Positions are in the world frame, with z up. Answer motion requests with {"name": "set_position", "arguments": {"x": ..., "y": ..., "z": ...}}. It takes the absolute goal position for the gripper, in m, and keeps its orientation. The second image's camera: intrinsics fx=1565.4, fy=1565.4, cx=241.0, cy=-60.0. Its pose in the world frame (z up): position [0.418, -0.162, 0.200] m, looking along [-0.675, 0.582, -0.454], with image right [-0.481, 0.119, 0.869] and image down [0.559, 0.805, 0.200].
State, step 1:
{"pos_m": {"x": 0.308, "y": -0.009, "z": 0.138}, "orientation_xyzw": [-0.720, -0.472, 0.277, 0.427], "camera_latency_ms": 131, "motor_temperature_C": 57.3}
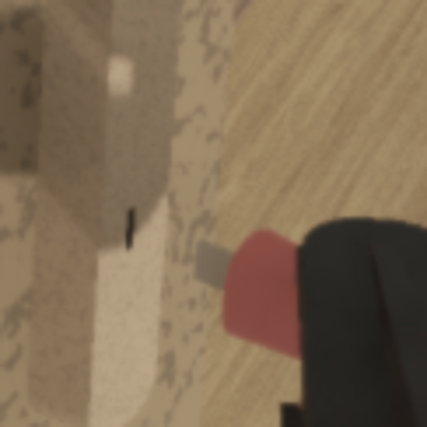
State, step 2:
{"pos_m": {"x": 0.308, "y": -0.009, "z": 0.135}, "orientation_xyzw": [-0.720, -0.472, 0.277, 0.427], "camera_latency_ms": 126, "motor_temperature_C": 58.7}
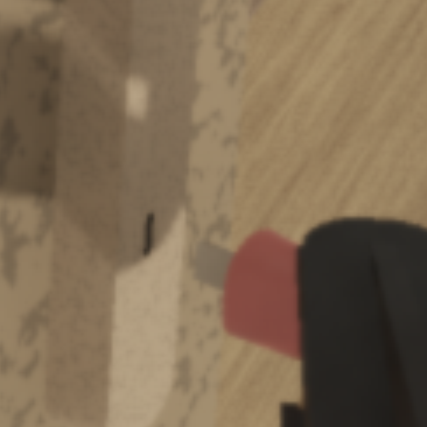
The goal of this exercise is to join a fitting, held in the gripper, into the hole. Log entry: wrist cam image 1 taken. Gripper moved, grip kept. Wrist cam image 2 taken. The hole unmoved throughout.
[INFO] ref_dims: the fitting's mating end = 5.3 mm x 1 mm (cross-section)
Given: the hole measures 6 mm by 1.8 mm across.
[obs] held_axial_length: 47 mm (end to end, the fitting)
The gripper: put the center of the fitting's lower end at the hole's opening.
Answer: {"name": "set_position", "arguments": {"x": 0.309, "y": -0.012, "z": 0.129}}
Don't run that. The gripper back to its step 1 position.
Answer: {"name": "set_position", "arguments": {"x": 0.308, "y": -0.009, "z": 0.138}}
